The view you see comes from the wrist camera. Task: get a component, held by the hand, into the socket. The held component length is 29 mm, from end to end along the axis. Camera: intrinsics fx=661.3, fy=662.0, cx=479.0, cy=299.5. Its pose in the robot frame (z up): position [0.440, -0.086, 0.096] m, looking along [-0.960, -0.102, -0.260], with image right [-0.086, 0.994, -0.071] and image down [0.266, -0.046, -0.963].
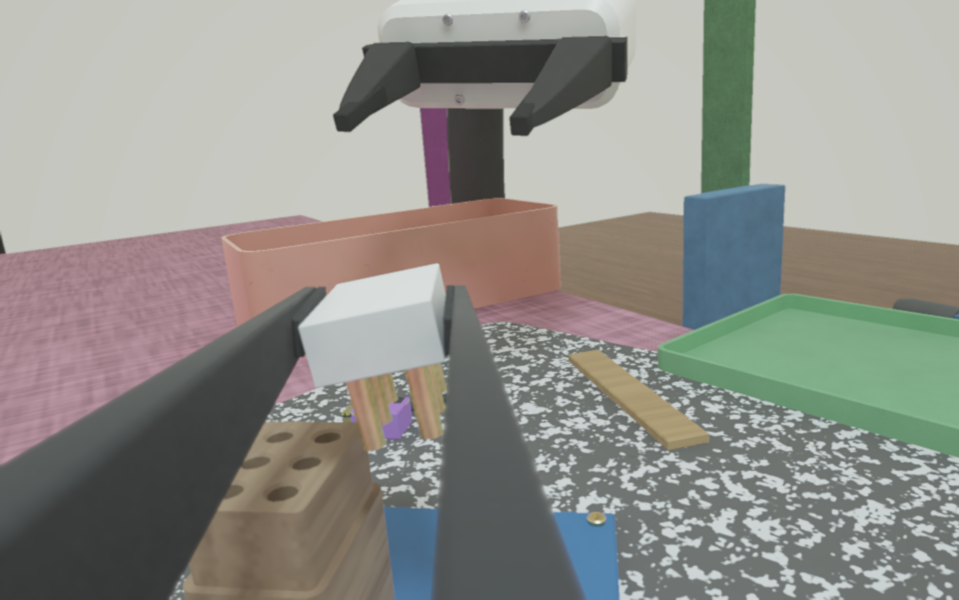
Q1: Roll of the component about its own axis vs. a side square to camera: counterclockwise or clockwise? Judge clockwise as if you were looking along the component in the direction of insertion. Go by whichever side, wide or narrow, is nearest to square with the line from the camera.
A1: clockwise
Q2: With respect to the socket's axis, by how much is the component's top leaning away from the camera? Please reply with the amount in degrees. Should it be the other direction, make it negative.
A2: 3
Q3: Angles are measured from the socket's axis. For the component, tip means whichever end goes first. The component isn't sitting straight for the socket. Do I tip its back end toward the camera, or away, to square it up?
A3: Toward
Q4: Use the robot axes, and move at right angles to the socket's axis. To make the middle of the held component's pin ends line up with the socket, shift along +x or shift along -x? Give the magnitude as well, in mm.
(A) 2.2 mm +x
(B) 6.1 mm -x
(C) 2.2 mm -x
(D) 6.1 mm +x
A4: D
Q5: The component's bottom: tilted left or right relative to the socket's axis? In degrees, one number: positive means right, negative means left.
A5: 7
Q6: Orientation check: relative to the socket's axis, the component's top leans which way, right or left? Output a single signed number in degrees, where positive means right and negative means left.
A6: -7
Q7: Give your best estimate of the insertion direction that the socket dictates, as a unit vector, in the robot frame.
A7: [0.00, 0.00, -1.00]
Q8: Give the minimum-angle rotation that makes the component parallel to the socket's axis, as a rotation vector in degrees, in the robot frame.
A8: [-8, 1, 0]
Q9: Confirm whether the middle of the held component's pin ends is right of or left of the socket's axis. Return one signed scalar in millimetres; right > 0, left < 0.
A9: 28.5
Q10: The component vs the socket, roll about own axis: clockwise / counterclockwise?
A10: counterclockwise
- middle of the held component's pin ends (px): [408, 416]
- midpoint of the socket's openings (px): [280, 460]
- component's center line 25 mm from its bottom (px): [381, 309]
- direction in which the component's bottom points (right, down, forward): [0.20, 0.95, 0.23]
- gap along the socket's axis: 6.9 mm
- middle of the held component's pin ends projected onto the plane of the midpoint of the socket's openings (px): [411, 444]
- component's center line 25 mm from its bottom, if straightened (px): [396, 307]
